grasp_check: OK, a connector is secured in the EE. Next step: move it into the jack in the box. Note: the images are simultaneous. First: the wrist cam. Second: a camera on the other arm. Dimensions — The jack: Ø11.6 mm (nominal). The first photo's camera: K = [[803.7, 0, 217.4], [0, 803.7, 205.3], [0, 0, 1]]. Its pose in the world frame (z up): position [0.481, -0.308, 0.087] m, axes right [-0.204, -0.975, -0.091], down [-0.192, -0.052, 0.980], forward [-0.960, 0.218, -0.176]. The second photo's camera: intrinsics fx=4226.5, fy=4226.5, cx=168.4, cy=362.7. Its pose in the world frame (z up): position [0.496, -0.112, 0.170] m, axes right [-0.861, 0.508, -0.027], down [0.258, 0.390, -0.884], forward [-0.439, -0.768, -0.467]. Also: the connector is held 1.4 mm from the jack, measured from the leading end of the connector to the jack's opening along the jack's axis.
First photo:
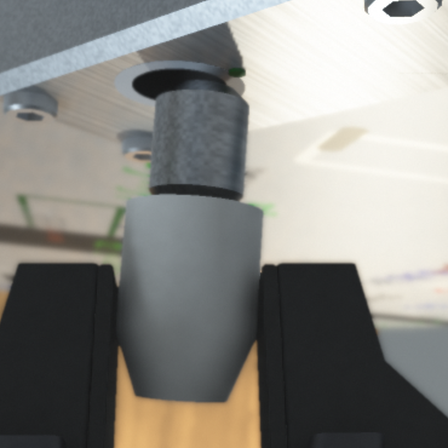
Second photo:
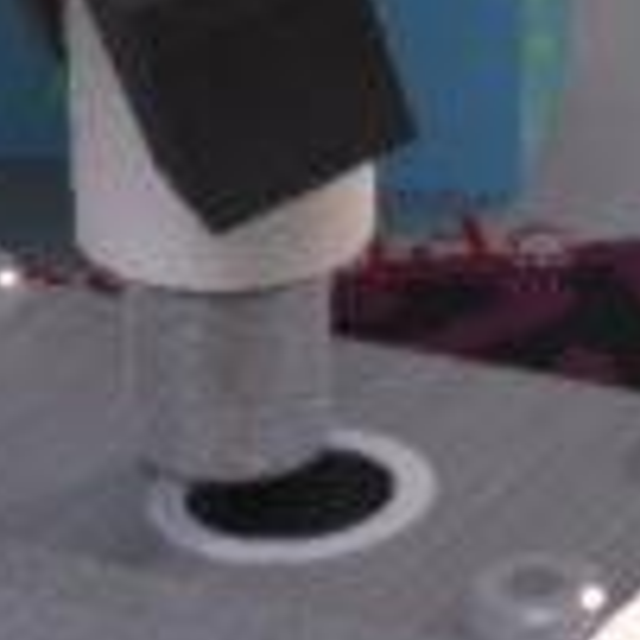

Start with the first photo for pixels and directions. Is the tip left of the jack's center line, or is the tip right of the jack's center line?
right
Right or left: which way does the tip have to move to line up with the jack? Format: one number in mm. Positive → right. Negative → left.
-2.8
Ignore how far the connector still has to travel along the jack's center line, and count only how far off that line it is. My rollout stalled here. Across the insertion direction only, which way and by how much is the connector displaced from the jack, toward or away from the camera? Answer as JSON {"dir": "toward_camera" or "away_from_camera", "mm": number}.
{"dir": "toward_camera", "mm": 2.4}
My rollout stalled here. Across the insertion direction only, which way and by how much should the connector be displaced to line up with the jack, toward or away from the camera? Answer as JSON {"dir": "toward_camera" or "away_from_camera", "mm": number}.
{"dir": "away_from_camera", "mm": 2.4}
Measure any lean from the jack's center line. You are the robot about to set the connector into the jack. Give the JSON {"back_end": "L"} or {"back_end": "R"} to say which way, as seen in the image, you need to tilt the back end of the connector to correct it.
{"back_end": "R"}
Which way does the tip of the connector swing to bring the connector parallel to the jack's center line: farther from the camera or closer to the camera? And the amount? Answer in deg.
farther, 3.3°
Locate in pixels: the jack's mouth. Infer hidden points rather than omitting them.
(180, 86)
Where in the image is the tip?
(203, 91)
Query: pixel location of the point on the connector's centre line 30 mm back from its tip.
(184, 349)
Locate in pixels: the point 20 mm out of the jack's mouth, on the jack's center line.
(173, 250)
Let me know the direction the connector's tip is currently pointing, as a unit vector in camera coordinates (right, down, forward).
[0.07, -0.98, 0.17]
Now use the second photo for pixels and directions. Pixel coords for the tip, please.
(230, 459)
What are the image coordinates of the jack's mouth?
(290, 493)
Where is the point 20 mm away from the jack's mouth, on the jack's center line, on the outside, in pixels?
(258, 154)
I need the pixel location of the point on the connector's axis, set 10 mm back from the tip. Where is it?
(226, 294)
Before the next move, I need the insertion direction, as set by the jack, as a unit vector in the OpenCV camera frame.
[0.10, 0.90, 0.42]
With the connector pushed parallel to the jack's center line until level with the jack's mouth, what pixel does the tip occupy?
(233, 481)
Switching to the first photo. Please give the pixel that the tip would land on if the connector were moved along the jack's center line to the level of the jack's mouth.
(203, 80)
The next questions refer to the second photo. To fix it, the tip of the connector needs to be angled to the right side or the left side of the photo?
It needs to be angled to the right side.
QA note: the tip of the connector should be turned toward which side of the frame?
Right
